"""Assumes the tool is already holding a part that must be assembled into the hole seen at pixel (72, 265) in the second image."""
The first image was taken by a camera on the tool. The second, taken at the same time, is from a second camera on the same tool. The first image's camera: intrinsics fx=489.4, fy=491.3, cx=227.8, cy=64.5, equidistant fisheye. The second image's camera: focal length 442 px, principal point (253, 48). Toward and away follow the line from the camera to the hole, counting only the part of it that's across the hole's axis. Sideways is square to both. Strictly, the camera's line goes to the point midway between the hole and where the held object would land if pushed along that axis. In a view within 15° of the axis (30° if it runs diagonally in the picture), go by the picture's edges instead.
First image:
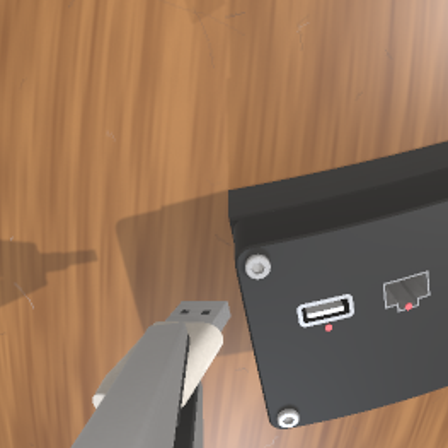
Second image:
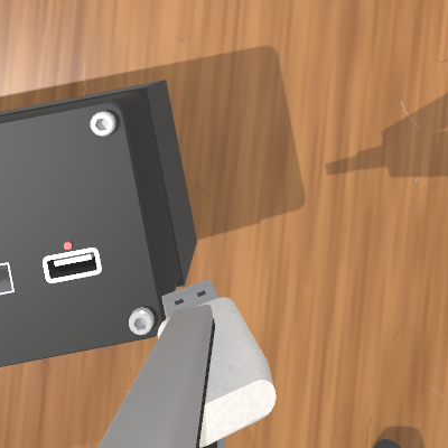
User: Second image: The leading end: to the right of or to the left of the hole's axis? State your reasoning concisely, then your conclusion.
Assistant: Leading end at (187, 295), hole at (72, 265)
Gap along the axis ≈ 5.5 mm
Pushed straight in, it lands at (191, 283)
Its miss has a component of 113.5 px right
Scale that way ≈ 3.92 px/mm
Offset = 113.5 / 3.92 = 29.0 mm
=> right
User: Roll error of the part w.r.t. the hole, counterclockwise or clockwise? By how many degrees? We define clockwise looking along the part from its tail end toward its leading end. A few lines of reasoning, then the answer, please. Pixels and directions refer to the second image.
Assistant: Across its leading end, its midline runs from (163, 304) to (211, 286)
Matched to the hole, that would run from (163, 304) to (211, 286)
So it's rolled about 0°
=> 0°
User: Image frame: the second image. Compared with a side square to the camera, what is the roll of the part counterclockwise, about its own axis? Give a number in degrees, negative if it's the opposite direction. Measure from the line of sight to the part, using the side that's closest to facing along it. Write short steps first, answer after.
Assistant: Across its leading end, its midline runs from (163, 304) to (211, 286)
Square to the camera, that would run from (164, 308) to (210, 283)
So it's rolled about 9° clockwise
=> -9
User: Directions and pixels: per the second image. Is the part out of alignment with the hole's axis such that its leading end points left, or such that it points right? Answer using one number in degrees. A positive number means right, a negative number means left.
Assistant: -15
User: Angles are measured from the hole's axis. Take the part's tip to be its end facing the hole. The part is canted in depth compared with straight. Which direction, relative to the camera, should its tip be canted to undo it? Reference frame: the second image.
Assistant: Toward the camera
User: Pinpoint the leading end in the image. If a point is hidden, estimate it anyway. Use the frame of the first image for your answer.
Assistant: (206, 308)
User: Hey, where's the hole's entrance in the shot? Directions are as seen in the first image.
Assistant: (326, 310)
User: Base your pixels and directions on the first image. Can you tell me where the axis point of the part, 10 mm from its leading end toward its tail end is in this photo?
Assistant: (190, 329)
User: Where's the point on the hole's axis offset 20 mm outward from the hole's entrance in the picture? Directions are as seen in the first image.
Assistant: (342, 351)
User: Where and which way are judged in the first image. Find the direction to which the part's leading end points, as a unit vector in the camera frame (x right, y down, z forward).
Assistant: [0.31, -0.06, 0.95]
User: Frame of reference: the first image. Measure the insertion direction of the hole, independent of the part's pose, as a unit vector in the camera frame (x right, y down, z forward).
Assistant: [0.00, 0.00, 1.00]
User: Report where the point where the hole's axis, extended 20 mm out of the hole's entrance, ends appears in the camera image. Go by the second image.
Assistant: (33, 312)
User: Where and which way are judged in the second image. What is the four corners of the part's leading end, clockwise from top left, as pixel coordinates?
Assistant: (161, 295), (209, 278), (213, 295), (165, 314)
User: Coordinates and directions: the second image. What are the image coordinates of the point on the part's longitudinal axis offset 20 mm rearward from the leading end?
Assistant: (205, 342)
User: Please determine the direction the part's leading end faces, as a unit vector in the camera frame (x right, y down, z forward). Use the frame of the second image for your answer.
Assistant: [-0.32, 0.06, 0.95]
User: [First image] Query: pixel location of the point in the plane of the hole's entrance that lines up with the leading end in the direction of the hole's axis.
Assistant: (207, 298)
